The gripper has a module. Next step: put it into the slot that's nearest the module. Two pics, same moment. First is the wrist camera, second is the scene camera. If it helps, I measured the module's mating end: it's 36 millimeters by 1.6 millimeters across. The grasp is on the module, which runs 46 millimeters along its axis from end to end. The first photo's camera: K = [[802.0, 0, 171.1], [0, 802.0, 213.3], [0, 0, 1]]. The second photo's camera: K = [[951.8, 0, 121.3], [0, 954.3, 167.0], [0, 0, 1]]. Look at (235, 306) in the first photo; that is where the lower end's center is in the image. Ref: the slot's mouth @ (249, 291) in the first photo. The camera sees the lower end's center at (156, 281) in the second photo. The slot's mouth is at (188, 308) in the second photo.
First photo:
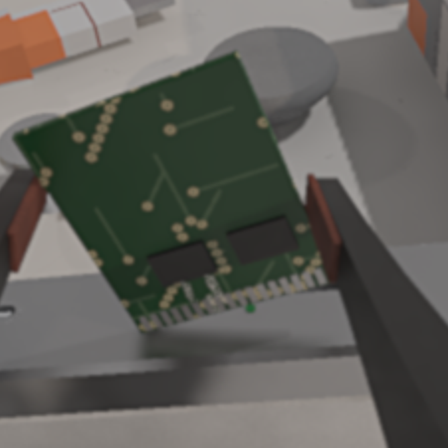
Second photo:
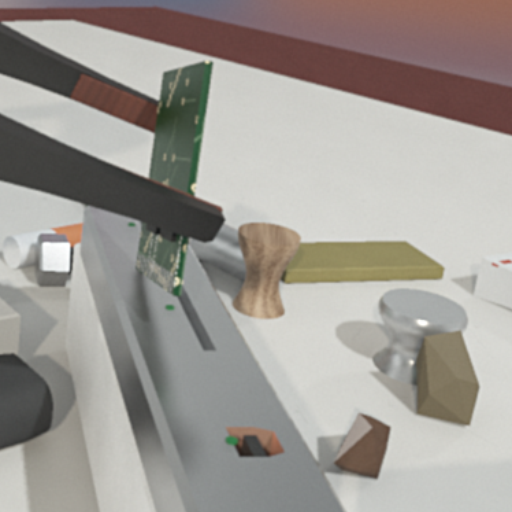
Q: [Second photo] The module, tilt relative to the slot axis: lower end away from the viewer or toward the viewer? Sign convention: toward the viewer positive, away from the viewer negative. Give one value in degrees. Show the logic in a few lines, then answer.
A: If it were straight, the module would be seen about 67° from end-on
It's seen about 83° from end-on
Its upper end leans 83 - 67 = 16° away from the viewer, so its lower end points toward the viewer
Answer: 16
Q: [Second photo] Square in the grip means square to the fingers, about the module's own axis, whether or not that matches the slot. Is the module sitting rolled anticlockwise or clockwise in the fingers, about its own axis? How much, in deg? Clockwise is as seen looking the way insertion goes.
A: 2 deg clockwise
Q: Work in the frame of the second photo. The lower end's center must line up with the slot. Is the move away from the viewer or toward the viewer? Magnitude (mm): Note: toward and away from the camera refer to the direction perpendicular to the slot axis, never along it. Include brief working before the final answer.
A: The second photo: lower end at (156, 281), slot at (188, 308)
The first photo: lower end at (235, 306), slot at (249, 291)
Let g be the gap along the axis, d the offset away from the second photo's camera, and s the offset to the right in the second photo
s ≈ -7.5 mm
In the second photo it looks 4.6 mm out along the axis: 0.91 g + 0.41 d + 0.01 s = 4.6
In the first photo it looks -2.9 mm across the axis (right is positive): -0.95 d + 0.32 s = -2.9
Solving: g = 4.9 mm, d = 0.5 mm
Answer: 0.5 mm toward
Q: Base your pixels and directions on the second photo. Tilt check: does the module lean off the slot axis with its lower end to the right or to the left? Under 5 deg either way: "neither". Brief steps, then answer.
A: Lower end at (156, 281)
30 mm back along its center line: (175, 140)
If it were straight, that would be at (172, 144)
The difference has a component of 2.4 px to the right
At about 4.86 px/mm, that's 2.4 / 4.86 = 0.5 mm
Its upper end leans asin(0.5 / 30) = 1° that way, so its lower end points to the left
Answer: neither
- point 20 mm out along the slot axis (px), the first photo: (238, 213)
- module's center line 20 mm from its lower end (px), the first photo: (189, 223)
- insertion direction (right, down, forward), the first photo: [0.16, 0.72, 0.68]
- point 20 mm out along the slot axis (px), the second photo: (200, 219)
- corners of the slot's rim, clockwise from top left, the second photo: (165, 273), (176, 273), (216, 350), (203, 350)
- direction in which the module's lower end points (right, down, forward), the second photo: [-0.14, 0.99, 0.01]
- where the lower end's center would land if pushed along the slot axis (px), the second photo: (153, 303)
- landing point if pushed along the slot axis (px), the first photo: (237, 323)
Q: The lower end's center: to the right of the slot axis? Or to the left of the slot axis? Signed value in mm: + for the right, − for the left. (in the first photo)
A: -3.0
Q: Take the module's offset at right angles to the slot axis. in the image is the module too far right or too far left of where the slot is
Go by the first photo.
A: too far left
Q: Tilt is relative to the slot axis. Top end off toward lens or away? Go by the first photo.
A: away
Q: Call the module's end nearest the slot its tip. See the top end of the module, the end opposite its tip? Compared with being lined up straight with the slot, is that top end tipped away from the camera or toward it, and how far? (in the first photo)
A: Away from the camera, 6 degrees.
